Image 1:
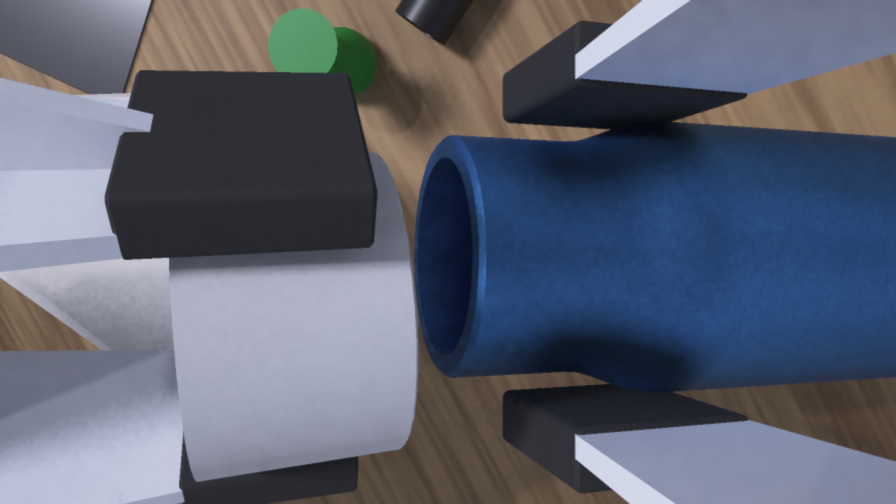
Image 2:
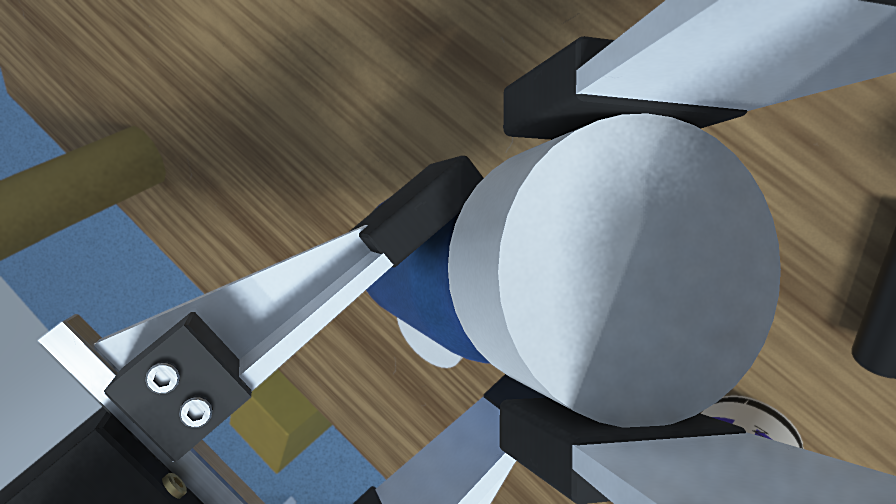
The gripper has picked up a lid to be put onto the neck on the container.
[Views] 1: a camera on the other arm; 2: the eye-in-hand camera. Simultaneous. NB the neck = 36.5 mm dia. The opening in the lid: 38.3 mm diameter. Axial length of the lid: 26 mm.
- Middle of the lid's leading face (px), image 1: (381, 299)
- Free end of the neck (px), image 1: (441, 256)
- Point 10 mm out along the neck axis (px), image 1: (376, 256)
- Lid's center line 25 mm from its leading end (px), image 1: (200, 315)
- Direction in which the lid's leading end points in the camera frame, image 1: [0.95, -0.07, 0.29]
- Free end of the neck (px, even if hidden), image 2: (565, 285)
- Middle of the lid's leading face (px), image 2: (566, 266)
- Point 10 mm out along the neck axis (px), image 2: (592, 290)
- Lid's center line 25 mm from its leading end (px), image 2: (642, 270)
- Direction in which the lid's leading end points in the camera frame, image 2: [-0.25, 0.00, 0.97]
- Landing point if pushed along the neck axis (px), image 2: (542, 263)
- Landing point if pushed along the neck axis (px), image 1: (443, 298)
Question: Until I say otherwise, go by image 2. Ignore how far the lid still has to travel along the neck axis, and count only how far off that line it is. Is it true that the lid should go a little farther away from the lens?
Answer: Yes
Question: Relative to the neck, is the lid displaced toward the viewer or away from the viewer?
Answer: Toward the viewer
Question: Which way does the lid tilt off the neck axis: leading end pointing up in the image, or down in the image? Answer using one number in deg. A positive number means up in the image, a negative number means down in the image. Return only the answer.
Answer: -2
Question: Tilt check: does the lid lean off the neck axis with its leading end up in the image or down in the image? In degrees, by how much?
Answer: Down, 2°
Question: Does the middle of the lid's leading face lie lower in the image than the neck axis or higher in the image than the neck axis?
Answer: Higher
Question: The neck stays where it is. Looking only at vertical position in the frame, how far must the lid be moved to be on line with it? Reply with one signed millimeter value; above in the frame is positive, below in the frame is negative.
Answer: -3.2 mm
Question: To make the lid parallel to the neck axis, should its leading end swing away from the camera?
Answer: No
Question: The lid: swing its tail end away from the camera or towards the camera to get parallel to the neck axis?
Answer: Away
